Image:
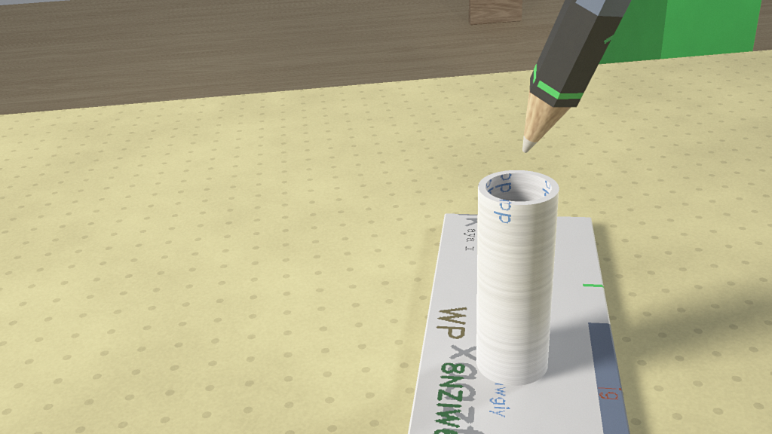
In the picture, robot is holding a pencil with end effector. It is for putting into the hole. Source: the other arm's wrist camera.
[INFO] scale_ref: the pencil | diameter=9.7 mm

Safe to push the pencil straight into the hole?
Not yet. Swing the pencil's top 19 deg to the left and 12 deg away from the viewer, pivoting on its bottom. Shift the pencil 1.0 mm to the left. Then slide it straight in.
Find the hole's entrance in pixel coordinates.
x=518, y=186
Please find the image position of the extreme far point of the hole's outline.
x=518, y=173
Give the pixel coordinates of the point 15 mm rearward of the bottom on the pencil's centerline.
x=557, y=83
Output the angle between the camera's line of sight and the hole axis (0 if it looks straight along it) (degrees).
64 deg
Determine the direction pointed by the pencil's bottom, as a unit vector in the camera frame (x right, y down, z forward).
[-0.25, 0.71, 0.66]
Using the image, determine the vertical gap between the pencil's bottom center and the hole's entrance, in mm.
7.6 mm
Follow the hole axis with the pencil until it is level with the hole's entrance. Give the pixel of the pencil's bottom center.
x=523, y=188
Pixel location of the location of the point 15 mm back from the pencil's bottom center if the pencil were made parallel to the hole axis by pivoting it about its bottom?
x=528, y=71
